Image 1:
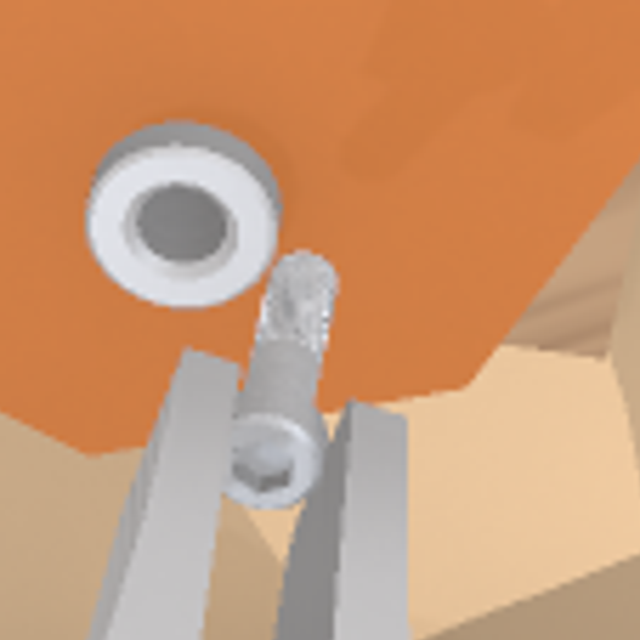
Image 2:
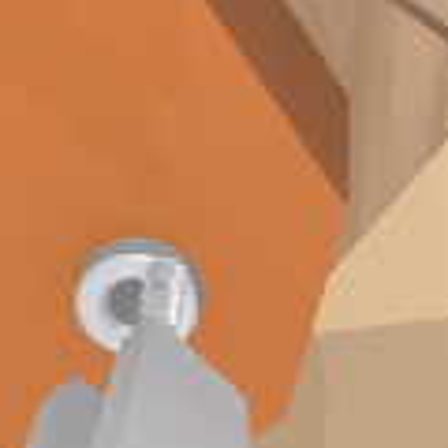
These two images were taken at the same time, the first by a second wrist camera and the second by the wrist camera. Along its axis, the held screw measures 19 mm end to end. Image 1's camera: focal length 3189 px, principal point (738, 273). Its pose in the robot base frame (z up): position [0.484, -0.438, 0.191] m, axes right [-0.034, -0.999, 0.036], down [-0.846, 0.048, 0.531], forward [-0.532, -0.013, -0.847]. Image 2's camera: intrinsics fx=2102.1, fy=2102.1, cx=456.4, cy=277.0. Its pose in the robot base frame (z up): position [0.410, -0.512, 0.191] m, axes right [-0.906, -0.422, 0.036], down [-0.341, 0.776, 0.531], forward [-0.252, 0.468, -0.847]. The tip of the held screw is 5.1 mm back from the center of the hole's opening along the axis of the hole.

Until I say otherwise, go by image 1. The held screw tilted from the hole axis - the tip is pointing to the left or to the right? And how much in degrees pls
Right, 2 degrees

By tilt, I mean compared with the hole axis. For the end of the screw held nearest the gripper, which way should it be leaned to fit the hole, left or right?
right

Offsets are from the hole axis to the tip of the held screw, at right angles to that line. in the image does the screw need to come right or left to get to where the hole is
left

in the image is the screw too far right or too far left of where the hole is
too far right

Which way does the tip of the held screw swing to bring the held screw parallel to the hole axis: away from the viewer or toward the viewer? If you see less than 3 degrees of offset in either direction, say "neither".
neither
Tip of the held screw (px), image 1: (304, 279)
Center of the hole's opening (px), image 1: (180, 231)
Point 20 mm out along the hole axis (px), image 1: (139, 424)
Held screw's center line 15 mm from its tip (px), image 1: (272, 424)
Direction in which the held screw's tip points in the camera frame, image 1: [0.00, -0.52, 0.85]
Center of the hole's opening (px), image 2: (136, 308)
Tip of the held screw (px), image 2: (167, 275)
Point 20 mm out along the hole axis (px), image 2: (114, 438)
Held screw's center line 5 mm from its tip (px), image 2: (161, 307)
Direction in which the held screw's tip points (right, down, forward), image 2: [-0.01, -0.55, 0.83]
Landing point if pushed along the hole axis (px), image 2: (171, 244)
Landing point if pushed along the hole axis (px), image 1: (311, 233)
